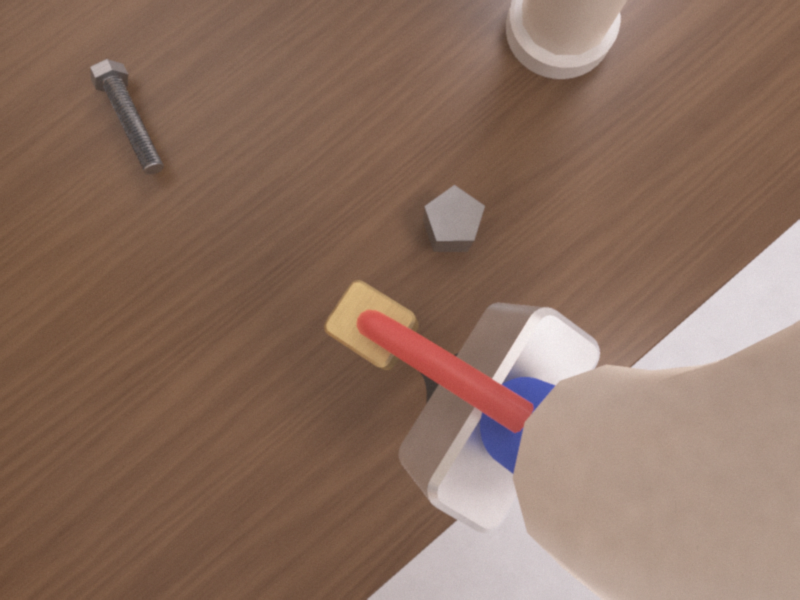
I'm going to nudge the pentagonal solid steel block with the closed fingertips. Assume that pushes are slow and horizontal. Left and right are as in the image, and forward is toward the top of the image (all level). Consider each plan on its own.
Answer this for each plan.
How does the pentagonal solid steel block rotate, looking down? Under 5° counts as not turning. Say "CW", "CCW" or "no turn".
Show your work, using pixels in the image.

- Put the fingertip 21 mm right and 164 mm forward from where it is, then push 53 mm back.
Center of mass: [452, 222]
Path: [453, 153] to [455, 221]
Looking along the push, its line passes 1 mm left of the center of mass.
That leaves almost no lever to turn it.
Answer: no turn

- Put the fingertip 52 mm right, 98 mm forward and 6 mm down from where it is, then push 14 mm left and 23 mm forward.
Center of mass: [452, 222]
Path: [495, 239] to [476, 210]
Looking along the push, its line passes 20 mm right of the center of mass.
Pushing on the right turns it counterclockwise.
Answer: CCW

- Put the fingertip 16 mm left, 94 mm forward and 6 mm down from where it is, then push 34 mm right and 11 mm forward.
Center of mass: [452, 222]
Path: [405, 244] to [449, 230]
Looking along the push, its line passes 6 mm right of the center of mass.
Pushing on the right turns it counterclockwise.
Answer: CCW

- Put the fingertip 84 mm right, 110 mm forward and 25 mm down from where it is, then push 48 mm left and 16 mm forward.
Center of mass: [452, 222]
Path: [531, 230] to [469, 210]
Looking along the push, its line passes 18 mm right of the center of mass.
Pushing on the right turns it counterclockwise.
Answer: CCW

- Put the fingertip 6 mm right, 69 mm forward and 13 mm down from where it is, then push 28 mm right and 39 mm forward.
Center of mass: [452, 222]
Path: [434, 279] to [470, 229]
Looking along the push, its line passes 14 mm right of the center of mass.
Pushing on the right turns it counterclockwise.
Answer: CCW
